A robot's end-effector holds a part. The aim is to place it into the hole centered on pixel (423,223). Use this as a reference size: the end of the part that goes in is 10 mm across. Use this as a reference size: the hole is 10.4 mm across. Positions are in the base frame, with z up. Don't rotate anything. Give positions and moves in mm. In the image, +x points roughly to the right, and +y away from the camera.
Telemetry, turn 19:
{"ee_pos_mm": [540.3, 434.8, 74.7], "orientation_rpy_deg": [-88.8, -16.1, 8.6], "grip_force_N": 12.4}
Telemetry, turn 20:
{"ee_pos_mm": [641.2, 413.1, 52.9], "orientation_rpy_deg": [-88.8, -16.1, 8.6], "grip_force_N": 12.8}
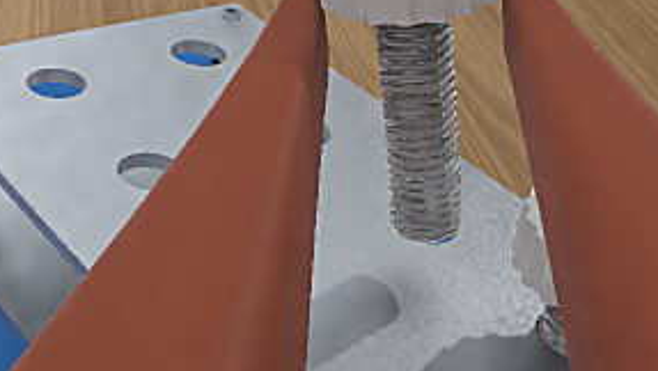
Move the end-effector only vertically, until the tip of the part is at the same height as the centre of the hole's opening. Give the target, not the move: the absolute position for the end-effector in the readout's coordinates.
[641.2, 413.1, 45.6]
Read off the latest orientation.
[-88.8, -16.1, 8.6]
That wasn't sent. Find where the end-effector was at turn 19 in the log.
[540.3, 434.8, 74.7]
